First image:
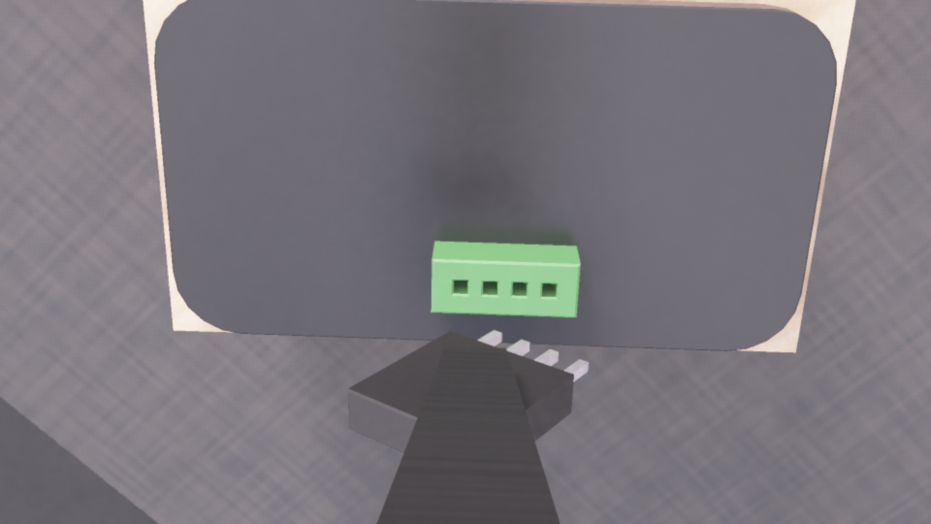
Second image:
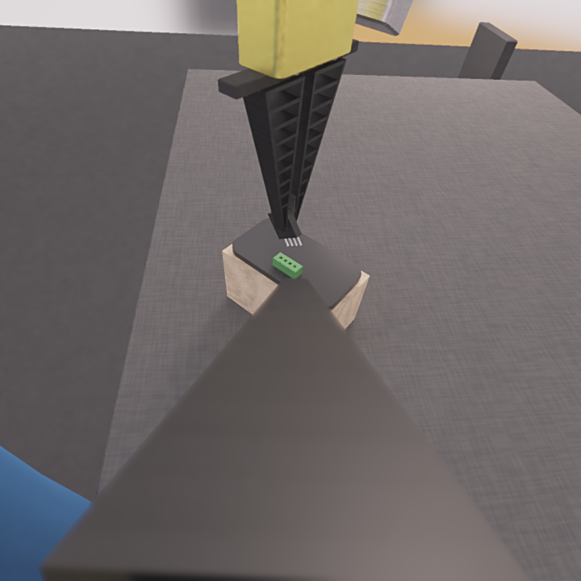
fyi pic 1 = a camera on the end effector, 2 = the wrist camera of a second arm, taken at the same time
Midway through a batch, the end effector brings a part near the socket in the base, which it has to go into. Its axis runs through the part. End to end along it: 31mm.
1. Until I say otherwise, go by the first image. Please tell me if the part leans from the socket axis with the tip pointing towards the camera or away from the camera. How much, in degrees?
Away, 4.1°

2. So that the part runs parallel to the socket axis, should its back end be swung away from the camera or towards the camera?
Away

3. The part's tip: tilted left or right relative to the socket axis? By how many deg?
Right, 34.6°

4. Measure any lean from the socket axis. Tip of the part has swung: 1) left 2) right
2

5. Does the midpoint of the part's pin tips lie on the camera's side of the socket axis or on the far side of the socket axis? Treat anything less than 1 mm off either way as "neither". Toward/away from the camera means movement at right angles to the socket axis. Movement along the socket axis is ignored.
neither
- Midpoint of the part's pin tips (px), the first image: (539, 350)
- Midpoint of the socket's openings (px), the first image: (505, 289)
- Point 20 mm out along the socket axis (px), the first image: (506, 341)
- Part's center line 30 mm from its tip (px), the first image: (413, 433)
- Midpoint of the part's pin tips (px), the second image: (294, 245)
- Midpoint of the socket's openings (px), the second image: (287, 261)
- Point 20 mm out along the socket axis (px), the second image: (289, 244)
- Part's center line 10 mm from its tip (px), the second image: (289, 234)
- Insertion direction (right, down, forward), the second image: [-0.07, 0.64, 0.77]
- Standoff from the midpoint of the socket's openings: 22 mm
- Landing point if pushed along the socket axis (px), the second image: (292, 264)
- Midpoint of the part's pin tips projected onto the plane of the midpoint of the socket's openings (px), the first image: (533, 290)

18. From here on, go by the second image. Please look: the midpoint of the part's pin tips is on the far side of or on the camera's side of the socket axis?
Camera's side
